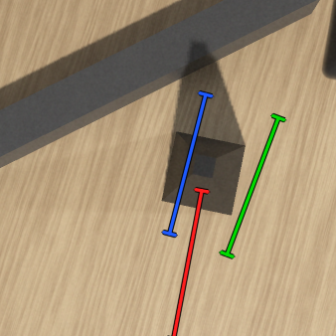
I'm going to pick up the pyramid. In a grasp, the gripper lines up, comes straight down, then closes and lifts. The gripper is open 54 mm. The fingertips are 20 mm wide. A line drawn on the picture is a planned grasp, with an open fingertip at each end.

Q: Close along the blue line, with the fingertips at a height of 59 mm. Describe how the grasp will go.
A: It's held firmly, and lifts cleanly.
